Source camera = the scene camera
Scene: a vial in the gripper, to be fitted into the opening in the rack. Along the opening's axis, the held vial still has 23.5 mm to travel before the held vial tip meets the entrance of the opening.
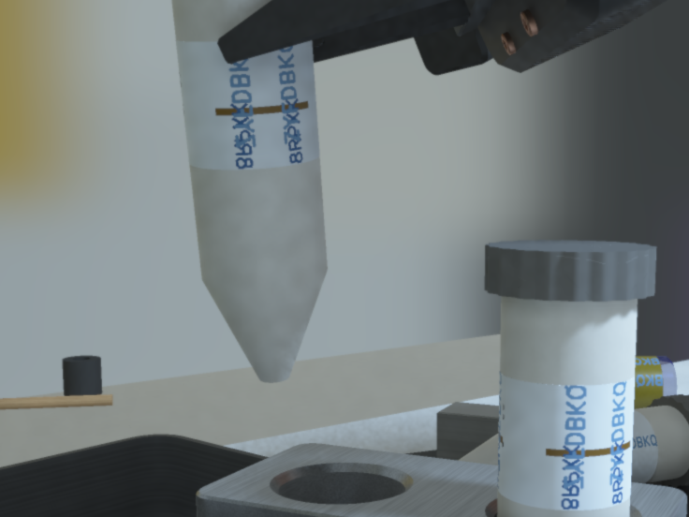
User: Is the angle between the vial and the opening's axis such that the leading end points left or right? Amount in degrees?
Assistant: 4° right

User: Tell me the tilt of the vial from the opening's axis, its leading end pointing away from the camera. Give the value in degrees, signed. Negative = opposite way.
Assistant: 9

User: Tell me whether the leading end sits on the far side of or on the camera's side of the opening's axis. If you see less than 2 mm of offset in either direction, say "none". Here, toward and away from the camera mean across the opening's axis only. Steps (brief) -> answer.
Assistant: Leading end at (274, 377), opening at (341, 482)
Gap along the axis ≈ 23.5 mm
Pushed straight in, it lands at (275, 478)
Its miss has a component of 5.7 px away from the camera
Scale that way ≈ 1.27 px/mm
Offset = 5.7 / 1.27 = 4.5 mm
=> far side
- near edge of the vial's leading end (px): (274, 382)
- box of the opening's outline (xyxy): [278, 464, 405, 501]
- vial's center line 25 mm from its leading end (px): (264, 270)
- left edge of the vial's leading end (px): (259, 378)
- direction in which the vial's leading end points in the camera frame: [0.03, 0.95, 0.32]
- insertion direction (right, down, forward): [-0.01, 0.99, 0.15]
